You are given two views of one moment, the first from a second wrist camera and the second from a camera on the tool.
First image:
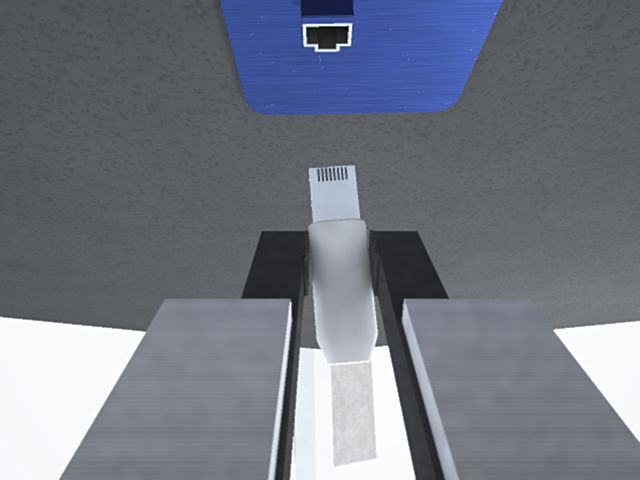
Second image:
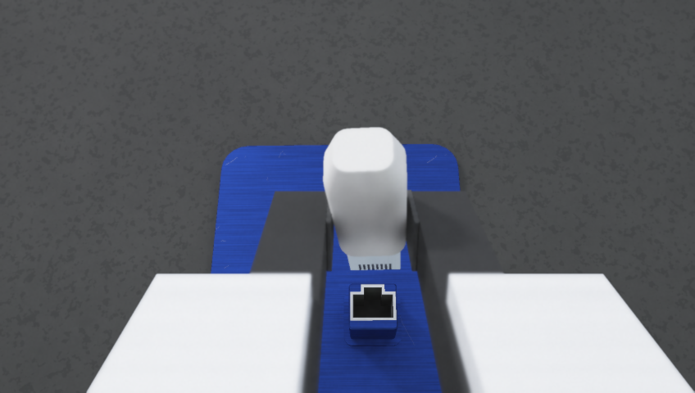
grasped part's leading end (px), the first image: (331, 171)
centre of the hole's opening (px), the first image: (327, 35)
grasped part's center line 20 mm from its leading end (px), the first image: (338, 245)
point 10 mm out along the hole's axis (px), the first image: (328, 64)
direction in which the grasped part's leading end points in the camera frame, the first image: [-0.08, -0.96, 0.28]
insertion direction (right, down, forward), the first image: [-0.02, -0.95, 0.32]
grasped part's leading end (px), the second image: (375, 256)
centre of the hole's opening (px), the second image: (373, 305)
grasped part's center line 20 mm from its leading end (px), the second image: (371, 221)
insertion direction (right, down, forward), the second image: [0.02, 0.41, 0.91]
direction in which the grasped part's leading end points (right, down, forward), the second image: [0.08, 0.45, 0.89]
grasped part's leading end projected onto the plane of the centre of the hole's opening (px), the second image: (373, 301)
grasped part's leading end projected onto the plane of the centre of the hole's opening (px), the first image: (327, 38)
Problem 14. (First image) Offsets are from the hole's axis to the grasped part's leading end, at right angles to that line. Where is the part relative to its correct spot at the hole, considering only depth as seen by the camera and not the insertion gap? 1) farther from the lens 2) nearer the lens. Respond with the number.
1
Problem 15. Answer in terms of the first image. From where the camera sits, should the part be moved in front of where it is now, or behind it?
in front
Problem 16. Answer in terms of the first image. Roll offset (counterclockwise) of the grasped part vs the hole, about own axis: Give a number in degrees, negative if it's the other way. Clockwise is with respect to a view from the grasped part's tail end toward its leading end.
0
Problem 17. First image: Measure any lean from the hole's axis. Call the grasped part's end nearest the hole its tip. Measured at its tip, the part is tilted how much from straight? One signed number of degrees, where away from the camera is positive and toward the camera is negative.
-3°
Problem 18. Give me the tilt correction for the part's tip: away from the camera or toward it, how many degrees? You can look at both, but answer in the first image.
Away from the camera, 3°
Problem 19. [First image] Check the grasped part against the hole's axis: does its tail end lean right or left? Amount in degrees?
3° right
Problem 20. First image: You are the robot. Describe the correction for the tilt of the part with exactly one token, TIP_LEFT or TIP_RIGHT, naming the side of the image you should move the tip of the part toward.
TIP_RIGHT
